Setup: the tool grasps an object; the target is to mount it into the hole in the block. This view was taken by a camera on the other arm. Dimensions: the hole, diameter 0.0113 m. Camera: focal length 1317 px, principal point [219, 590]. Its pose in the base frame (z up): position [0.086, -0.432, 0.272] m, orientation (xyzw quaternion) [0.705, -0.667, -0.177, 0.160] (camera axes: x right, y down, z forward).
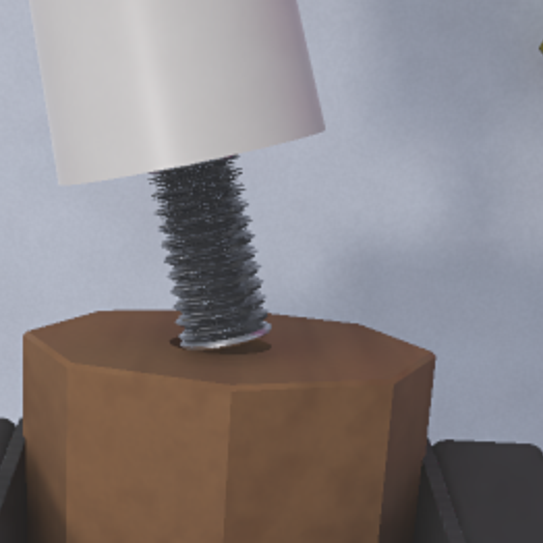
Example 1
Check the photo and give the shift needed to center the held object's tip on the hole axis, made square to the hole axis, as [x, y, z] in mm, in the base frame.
[-0.6, 0.7, -5.1]
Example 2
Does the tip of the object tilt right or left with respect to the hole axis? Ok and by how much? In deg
14° right
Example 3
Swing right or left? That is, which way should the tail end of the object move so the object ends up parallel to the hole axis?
right
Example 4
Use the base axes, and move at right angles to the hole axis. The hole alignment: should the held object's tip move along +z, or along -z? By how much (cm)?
0.51 cm -z
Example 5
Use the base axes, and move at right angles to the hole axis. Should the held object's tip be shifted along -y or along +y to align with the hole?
+y
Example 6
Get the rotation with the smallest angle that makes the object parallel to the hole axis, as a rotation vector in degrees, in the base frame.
[-2, 0, -14]
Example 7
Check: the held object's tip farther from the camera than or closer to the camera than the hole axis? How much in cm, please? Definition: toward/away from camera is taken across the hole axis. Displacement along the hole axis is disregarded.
0.52 cm closer
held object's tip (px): [226, 339]
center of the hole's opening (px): [220, 343]
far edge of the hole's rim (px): [221, 334]
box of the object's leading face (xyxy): [182, 327, 271, 351]
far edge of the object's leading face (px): [227, 331]
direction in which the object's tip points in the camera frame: [0.19, 0.92, 0.35]
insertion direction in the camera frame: [-0.05, 0.93, 0.36]
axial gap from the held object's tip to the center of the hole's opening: 0.15 cm
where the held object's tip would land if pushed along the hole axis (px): [226, 353]
